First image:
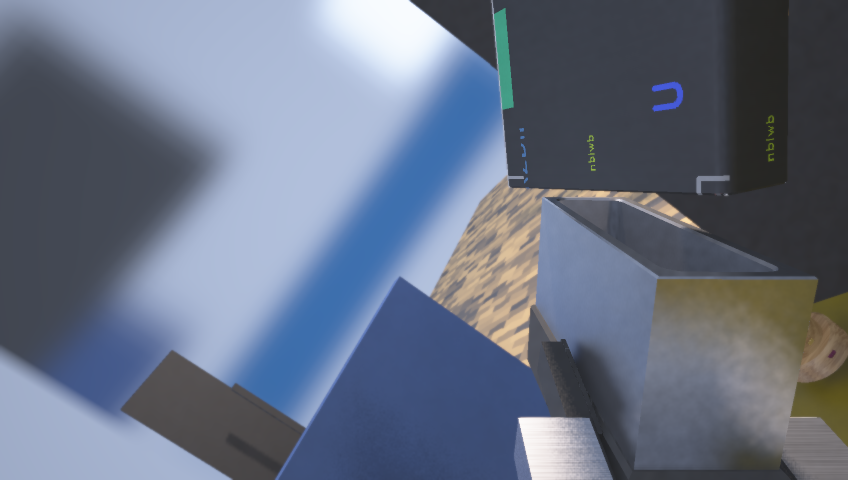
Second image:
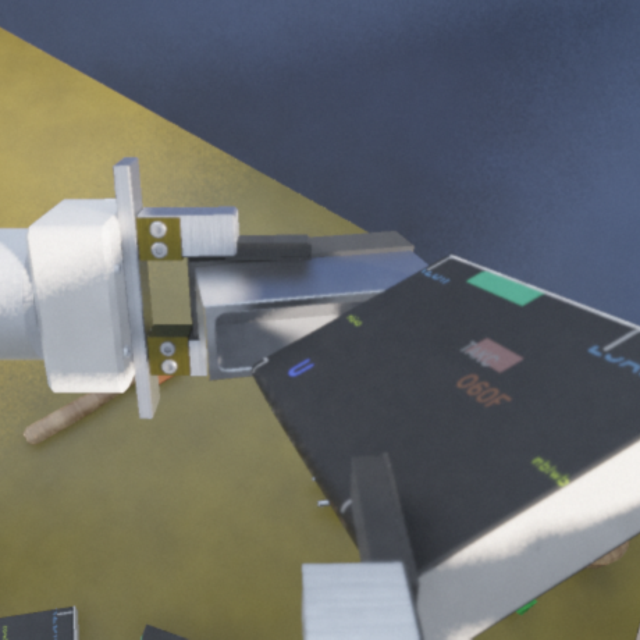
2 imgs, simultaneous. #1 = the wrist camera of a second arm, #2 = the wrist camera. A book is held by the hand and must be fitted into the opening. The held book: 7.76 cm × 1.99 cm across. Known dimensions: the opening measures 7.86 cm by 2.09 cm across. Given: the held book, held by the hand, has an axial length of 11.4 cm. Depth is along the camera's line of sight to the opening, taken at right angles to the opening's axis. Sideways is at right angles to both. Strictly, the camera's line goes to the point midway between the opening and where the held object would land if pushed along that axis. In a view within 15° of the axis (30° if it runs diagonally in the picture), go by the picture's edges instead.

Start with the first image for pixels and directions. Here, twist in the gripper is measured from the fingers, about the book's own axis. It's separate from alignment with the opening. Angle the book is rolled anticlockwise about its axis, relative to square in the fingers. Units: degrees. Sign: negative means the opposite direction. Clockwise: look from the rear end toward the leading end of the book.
25
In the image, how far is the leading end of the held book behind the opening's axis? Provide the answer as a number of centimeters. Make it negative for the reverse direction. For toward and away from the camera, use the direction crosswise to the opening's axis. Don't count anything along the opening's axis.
0.69
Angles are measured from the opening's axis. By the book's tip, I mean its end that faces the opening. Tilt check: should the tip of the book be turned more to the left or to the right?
left
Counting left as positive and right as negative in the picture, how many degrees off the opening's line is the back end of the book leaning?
8°
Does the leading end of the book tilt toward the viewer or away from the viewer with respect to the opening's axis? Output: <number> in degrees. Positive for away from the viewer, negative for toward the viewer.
-1
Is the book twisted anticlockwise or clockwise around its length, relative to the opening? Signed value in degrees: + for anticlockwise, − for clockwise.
24
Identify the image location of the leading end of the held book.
(616, 185)
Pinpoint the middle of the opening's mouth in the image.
(636, 223)
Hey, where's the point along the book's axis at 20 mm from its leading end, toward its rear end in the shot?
(612, 109)
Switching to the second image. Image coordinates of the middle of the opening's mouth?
(330, 332)
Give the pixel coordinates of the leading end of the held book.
(362, 333)
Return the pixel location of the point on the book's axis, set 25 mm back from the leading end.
(392, 357)
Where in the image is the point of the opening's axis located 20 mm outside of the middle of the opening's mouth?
(346, 358)
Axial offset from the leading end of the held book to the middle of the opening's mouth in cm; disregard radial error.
0.86 cm
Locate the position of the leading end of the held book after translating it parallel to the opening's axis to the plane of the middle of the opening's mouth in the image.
(354, 323)
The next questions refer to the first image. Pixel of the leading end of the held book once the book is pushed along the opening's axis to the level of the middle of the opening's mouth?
(613, 217)
